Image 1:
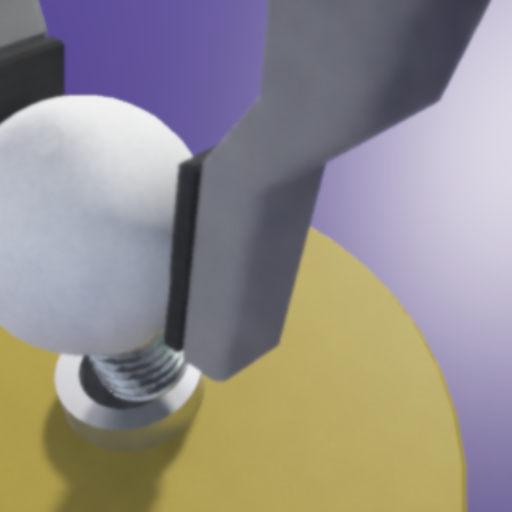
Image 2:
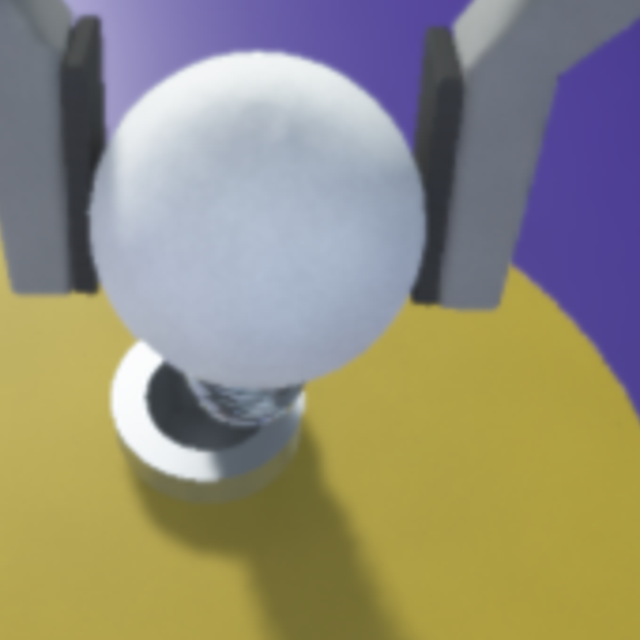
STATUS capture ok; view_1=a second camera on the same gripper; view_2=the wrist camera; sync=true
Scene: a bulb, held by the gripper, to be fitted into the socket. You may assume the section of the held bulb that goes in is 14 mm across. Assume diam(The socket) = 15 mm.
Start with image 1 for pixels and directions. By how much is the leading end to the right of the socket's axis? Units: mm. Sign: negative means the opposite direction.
2.7
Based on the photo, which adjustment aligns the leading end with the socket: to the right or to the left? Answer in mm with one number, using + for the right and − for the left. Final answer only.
-2.7
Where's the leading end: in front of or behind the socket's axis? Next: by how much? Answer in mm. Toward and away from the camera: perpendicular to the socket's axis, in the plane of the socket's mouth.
3.6 mm in front
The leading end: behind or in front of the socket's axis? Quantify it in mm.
3.6 mm in front
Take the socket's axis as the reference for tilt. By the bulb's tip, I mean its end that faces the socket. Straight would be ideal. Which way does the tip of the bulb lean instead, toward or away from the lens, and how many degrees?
Away from the lens, 5°
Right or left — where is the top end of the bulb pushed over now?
It is pushed over to the left.
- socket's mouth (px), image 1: [127, 367]
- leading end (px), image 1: [144, 361]
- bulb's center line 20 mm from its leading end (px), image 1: [108, 283]
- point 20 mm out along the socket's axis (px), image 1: [103, 279]
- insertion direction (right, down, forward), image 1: [0.19, 0.65, 0.73]
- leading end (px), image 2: [246, 371]
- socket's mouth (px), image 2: [208, 395]
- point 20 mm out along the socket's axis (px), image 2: [206, 293]
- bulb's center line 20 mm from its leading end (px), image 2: [253, 285]
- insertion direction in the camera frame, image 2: [0.00, 0.59, 0.80]
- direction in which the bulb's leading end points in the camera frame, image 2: [-0.02, 0.48, 0.88]
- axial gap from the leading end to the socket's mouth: 5.0 mm
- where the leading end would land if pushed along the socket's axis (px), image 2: [246, 395]
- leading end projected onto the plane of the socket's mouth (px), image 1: [149, 381]
